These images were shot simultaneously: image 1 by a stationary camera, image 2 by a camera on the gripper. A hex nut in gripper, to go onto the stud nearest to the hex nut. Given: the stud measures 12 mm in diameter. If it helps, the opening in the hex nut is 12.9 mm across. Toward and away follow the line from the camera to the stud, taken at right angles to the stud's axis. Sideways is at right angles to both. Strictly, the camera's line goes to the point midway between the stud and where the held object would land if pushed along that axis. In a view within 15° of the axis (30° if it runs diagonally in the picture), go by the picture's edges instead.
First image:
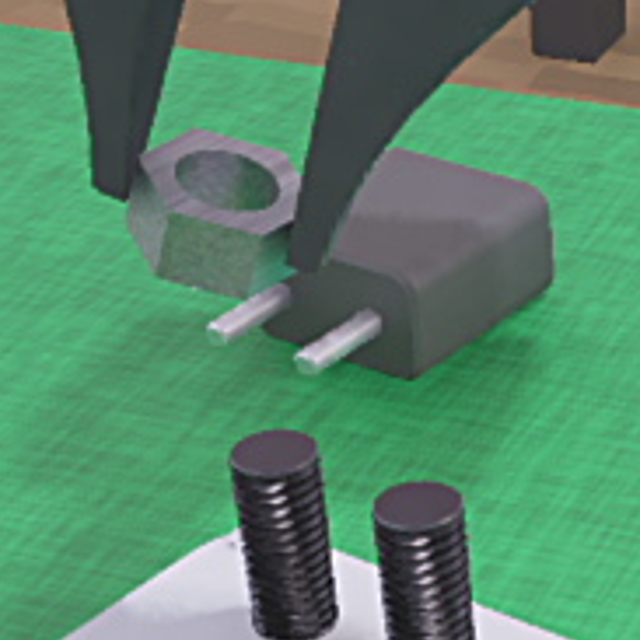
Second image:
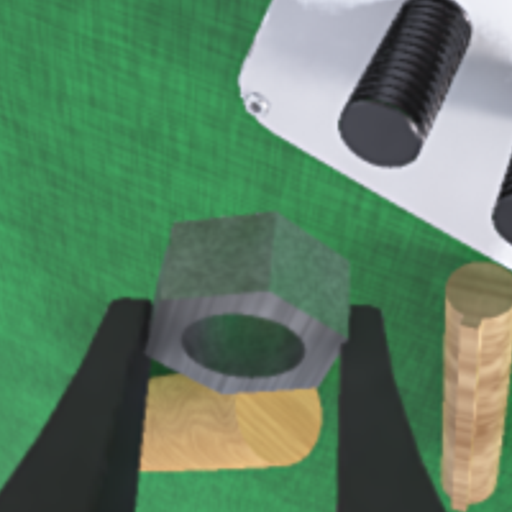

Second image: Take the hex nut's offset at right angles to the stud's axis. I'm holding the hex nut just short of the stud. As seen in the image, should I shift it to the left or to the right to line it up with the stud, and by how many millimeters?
To the right, 5.8 mm

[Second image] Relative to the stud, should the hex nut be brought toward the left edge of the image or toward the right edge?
It should be brought toward the right edge.

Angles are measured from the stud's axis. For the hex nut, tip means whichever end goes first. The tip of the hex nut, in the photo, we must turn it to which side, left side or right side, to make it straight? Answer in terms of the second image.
right

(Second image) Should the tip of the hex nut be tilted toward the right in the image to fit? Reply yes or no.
yes

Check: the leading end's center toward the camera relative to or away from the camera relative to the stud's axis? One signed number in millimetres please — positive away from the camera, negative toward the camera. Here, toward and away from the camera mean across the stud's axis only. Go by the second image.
-0.2
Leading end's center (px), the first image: [212, 247]
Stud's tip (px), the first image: [273, 450]
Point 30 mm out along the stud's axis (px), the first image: [245, 240]
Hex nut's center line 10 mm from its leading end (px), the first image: [227, 181]
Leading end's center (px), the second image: [250, 269]
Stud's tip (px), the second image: [378, 136]
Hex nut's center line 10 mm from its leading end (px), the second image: [243, 346]
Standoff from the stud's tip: 27.5 mm
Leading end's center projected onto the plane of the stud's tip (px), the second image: [339, 114]
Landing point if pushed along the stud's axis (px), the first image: [239, 438]
